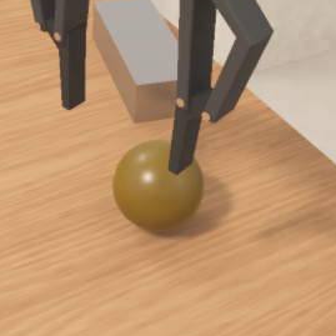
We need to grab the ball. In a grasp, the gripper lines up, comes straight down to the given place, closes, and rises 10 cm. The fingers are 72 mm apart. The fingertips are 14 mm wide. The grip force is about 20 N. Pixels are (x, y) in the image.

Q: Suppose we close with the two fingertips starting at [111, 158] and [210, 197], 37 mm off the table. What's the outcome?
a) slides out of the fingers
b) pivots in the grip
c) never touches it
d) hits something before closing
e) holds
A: e
